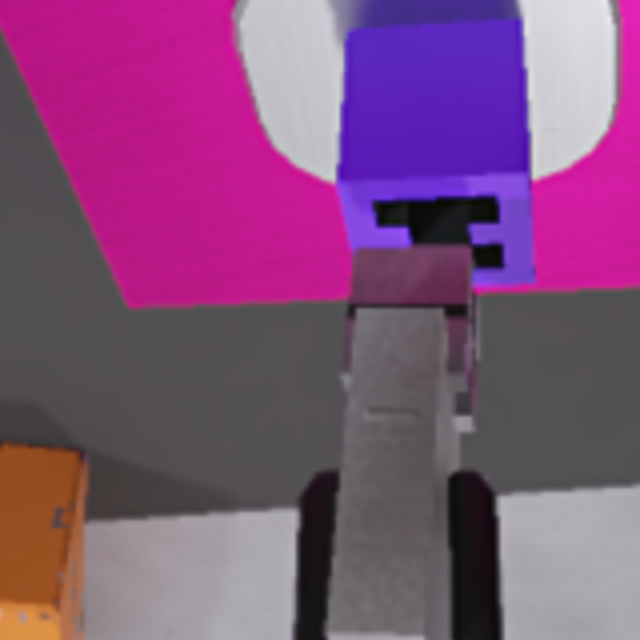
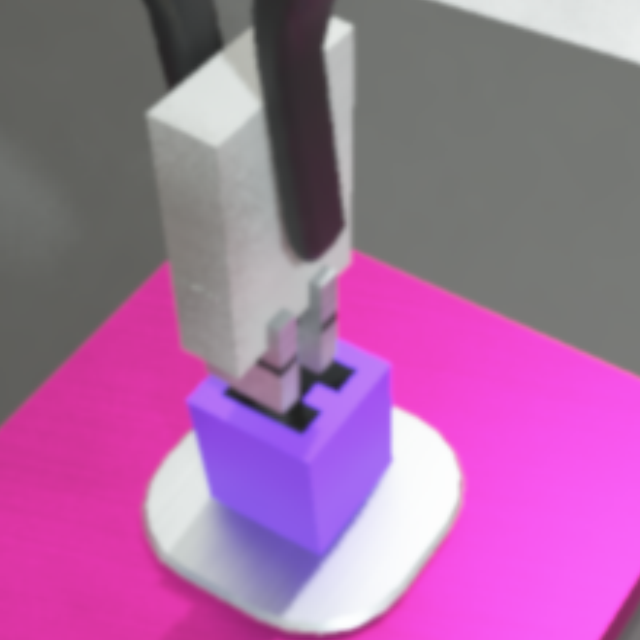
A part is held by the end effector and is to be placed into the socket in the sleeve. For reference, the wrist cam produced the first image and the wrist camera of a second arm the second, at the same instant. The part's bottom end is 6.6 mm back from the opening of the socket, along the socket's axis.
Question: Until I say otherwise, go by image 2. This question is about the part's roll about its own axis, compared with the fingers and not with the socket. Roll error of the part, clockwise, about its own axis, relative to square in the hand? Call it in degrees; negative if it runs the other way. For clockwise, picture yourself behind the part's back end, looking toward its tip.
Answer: -6

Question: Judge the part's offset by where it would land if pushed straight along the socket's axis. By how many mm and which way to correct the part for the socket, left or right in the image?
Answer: 1.5 mm right

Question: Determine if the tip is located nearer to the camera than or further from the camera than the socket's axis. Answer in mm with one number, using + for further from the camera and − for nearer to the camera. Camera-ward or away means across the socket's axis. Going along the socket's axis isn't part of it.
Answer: -3.6

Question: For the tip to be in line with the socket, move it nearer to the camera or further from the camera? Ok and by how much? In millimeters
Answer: Further, 3.6 mm
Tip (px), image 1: (418, 276)
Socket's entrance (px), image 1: (439, 235)
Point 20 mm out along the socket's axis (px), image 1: (436, 452)
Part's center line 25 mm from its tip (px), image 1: (396, 583)
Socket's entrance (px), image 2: (289, 382)
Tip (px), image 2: (272, 366)
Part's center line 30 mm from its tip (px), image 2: (255, 88)
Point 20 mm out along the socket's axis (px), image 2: (269, 229)
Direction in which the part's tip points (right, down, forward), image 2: [-0.05, 0.52, 0.86]
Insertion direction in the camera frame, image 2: [0.01, 0.50, 0.86]
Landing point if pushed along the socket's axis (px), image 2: (278, 411)
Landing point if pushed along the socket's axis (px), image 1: (420, 208)

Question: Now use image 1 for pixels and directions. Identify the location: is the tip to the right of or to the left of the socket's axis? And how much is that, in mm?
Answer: Left, 1.6 mm
